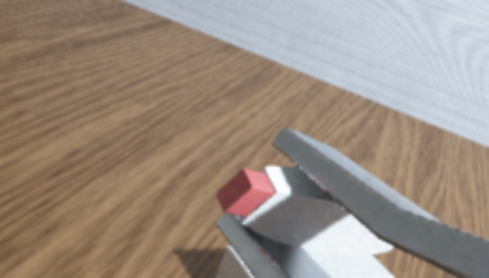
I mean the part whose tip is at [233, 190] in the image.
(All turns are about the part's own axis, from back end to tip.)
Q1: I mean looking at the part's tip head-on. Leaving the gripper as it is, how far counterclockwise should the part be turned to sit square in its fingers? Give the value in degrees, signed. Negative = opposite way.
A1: +17.4
